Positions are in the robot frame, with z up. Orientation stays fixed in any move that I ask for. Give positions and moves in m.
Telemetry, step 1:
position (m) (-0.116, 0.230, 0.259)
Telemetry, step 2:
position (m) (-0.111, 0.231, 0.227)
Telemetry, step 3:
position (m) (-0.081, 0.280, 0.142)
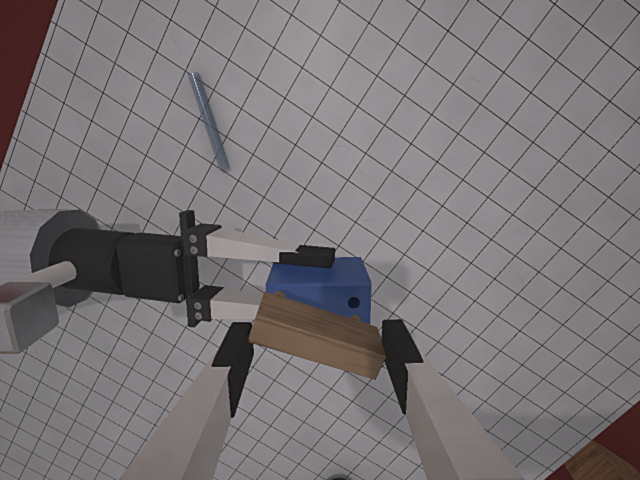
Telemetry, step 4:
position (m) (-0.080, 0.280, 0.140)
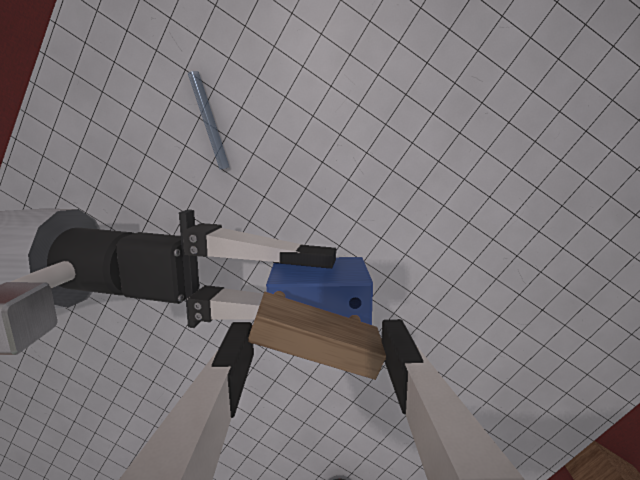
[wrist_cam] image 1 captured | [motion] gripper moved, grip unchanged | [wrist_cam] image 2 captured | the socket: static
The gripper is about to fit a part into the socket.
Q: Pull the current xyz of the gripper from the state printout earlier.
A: (-0.080, 0.280, 0.140)
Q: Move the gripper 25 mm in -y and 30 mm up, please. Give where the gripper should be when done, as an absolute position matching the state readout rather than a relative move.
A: (-0.080, 0.255, 0.170)
